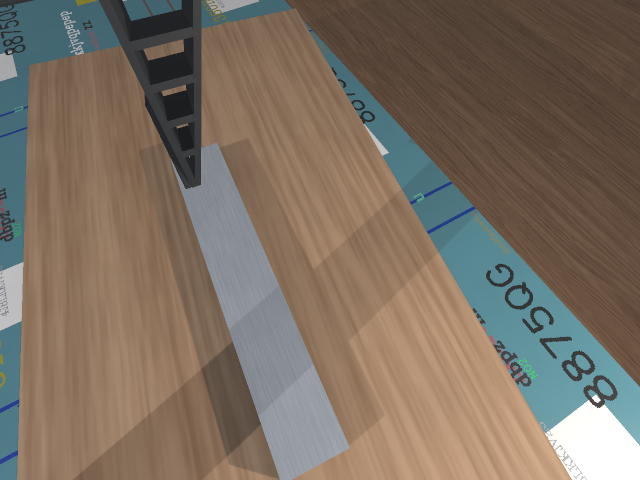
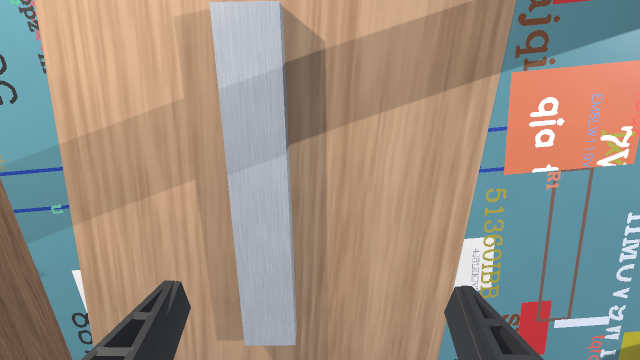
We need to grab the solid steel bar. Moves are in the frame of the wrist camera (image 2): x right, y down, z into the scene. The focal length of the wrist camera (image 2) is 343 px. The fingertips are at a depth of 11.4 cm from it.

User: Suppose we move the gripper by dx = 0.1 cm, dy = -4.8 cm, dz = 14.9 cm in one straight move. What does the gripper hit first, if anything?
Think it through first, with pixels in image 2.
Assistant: Path of the gripper's tip: [317, 296] to [320, 167]
Height above the table: 15.4 cm to -0.3 cm
After 13.5 cm, a finger hits the solid steel bar at [256, 183].
Answer: The solid steel bar

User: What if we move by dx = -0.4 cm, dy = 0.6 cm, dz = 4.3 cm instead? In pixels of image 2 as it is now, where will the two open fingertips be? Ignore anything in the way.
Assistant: [214, 276] and [404, 280]

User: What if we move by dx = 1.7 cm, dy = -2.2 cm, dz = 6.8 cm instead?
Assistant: [267, 210] and [431, 213]

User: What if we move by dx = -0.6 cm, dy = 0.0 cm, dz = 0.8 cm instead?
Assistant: [179, 286] and [423, 290]

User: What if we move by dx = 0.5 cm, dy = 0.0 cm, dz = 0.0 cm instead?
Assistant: [202, 294] and [464, 298]
